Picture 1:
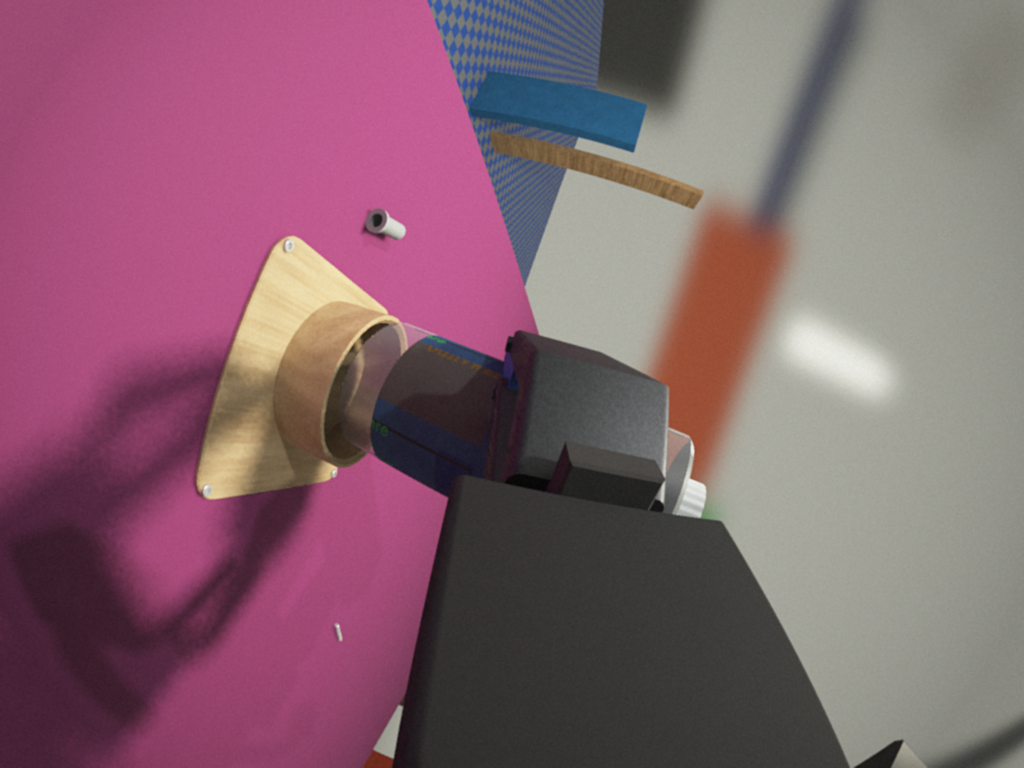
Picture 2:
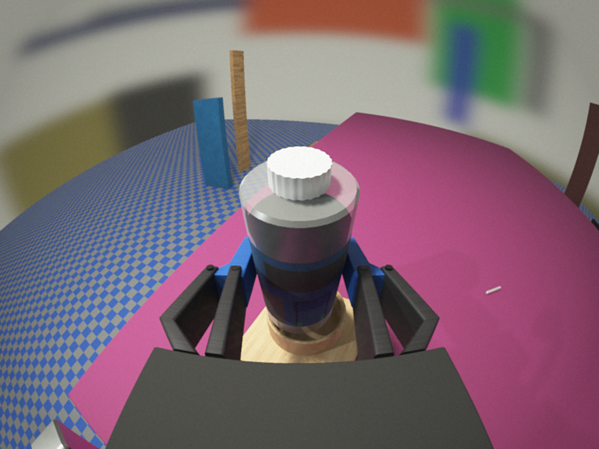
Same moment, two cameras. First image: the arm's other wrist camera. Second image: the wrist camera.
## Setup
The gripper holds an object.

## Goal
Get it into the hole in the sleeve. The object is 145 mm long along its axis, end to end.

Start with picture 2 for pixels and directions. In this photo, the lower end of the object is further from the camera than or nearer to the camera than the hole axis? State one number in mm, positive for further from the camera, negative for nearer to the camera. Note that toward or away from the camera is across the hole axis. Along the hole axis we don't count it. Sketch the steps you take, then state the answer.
Picture 2: leading end at (299, 303), hole at (306, 307)
Picture 1: leading end at (381, 384), hole at (369, 393)
Let g be the gap along the axis, d the offset away from picture 2's camera, and s the offset to the right in picture 2
s ≈ -6.2 mm
In picture 2 it looks 3.7 mm out along the axis: 0.57 g + 0.82 d + 0.02 s = 3.7
In picture 1 it looks 3.6 mm out along the axis: 0.9 g + 0.38 d + 0.2 s = 3.6
Solving: g = 4.8 mm, d = 1.3 mm
Answer: +1.3
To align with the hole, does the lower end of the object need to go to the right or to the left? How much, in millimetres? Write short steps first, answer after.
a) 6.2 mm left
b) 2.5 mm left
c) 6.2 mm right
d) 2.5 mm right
Leading end at (299, 303), hole at (306, 307)
Gap along the axis ≈ 4.8 mm
Pushed straight in, it lands at (299, 306)
Its miss has a component of 6.6 px to the left
Scale that way ≈ 1.07 px/mm
Offset = 6.6 / 1.07 = 6.2 mm
Answer: c
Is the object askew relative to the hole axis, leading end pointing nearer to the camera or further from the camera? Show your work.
If it were straight, the object would be seen about 35° from end-on
It's seen about 26° from end-on
Its rear end leans 35 - 26 = 9° nearer to the camera, so its leading end points further from the camera
Answer: further
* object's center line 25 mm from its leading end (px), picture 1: (424, 405)
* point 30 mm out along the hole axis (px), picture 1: (425, 415)
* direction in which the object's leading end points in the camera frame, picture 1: [-0.89, -0.37, 0.27]
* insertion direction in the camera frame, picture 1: [-0.94, -0.32, 0.12]
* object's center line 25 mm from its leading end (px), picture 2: (299, 290)
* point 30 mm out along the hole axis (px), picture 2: (306, 288)
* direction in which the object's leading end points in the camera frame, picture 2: [0.00, 0.71, 0.70]
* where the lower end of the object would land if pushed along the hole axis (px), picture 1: (373, 381)
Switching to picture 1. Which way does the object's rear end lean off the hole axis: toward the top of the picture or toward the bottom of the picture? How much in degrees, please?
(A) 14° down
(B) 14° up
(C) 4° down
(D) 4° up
C
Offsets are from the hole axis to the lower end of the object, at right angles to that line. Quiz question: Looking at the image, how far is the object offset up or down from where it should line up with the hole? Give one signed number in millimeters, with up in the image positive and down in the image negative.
+6.1 mm
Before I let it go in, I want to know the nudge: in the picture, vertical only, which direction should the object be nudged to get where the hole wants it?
Down
